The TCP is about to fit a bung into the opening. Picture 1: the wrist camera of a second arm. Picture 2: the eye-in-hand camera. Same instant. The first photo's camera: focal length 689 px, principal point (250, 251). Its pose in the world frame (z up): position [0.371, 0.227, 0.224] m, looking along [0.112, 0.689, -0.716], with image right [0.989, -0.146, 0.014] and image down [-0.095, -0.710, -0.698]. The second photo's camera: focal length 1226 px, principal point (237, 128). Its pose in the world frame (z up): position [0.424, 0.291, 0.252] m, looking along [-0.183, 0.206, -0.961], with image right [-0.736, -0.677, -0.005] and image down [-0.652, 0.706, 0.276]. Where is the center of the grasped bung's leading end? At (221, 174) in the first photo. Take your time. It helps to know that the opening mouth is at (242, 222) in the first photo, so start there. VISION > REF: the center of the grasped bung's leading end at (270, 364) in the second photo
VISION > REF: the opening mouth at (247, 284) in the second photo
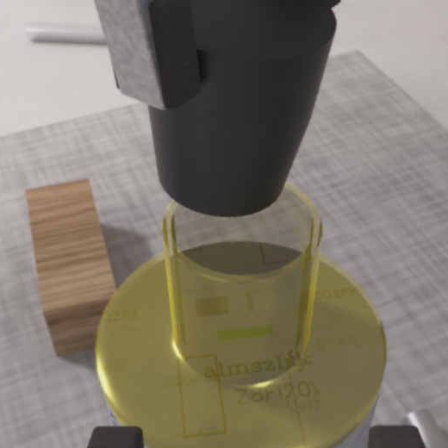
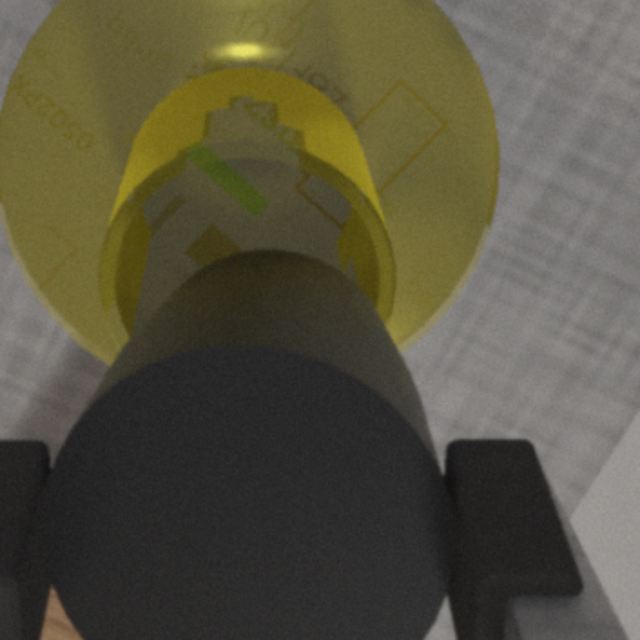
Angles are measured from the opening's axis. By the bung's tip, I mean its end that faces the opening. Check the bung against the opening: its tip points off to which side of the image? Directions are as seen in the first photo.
Left
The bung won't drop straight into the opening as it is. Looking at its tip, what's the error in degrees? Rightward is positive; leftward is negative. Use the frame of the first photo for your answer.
-6°
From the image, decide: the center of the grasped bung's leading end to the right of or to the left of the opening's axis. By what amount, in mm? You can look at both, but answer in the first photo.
left, 4 mm
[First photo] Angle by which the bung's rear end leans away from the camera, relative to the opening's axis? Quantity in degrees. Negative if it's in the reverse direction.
1
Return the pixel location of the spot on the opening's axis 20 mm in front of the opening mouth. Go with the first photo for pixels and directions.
(243, 145)
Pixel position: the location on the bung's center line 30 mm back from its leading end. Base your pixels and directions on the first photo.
(238, 33)
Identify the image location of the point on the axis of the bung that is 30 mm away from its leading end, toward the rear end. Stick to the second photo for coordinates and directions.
(249, 511)
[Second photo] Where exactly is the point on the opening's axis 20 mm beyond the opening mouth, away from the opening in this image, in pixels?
(247, 367)
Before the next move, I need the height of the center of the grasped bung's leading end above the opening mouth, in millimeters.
13 mm
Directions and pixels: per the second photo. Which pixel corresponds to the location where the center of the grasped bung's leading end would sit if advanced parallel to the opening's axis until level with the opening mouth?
(268, 313)
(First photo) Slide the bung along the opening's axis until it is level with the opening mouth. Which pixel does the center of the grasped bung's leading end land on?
(222, 221)
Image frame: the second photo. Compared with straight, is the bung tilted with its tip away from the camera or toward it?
It's tilted with its tip away from the camera.
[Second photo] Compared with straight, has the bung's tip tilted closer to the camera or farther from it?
Farther from the camera.
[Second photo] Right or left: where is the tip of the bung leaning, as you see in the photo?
right
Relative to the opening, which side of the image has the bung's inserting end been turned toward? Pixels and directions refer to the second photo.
Right
